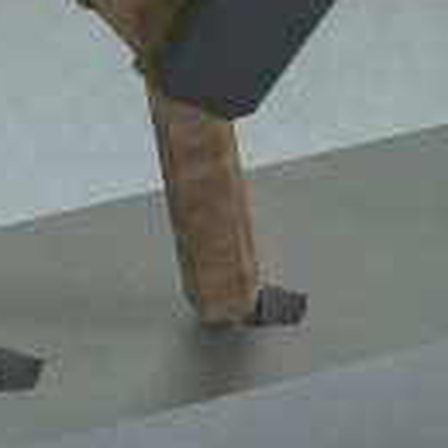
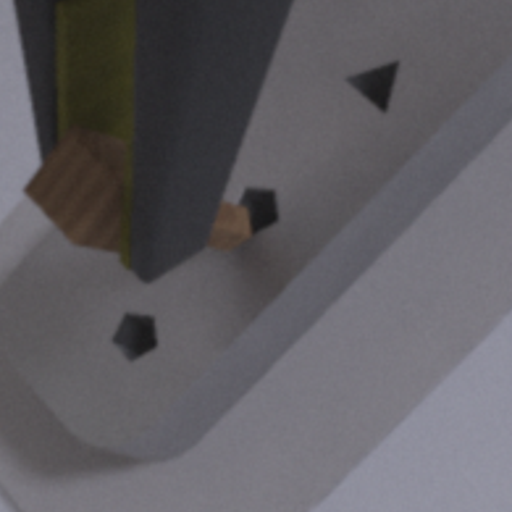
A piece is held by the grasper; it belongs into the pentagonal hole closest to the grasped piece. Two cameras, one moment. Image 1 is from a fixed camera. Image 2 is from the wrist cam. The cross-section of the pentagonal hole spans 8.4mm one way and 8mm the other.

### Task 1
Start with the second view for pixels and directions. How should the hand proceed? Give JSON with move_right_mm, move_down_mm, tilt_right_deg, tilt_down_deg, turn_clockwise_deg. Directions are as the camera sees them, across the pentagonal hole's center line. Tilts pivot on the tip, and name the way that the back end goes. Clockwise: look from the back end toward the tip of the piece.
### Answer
{"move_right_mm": 3.6, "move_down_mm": -3.1, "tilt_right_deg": 7, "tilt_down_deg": -8, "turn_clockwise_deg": -1}
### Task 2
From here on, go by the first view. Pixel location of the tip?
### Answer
[225, 302]
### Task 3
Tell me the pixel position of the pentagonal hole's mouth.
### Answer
[268, 306]
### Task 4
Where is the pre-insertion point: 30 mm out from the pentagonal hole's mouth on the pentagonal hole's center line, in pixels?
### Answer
[271, 43]
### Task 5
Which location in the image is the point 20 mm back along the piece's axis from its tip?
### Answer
[196, 142]
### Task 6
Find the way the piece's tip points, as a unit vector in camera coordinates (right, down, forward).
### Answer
[0.13, 0.80, 0.58]
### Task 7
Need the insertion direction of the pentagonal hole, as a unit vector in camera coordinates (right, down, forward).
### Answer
[-0.02, 0.87, 0.49]
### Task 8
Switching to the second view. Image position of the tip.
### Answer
[232, 227]
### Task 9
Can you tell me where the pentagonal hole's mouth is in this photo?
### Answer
[255, 209]
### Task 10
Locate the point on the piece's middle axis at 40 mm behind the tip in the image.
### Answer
[106, 192]
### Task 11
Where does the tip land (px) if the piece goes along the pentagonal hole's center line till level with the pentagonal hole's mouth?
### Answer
[235, 230]
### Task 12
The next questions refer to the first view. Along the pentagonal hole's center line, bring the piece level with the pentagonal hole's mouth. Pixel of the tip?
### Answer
[225, 316]
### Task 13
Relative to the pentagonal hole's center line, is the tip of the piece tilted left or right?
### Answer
right
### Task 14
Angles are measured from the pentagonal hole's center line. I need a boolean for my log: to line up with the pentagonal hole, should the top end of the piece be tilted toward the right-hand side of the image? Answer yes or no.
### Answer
yes
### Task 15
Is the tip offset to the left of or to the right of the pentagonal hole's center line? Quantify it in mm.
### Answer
left, 4 mm
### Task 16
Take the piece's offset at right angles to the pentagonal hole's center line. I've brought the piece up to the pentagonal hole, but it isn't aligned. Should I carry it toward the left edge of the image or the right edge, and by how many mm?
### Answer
The right edge, 4 mm
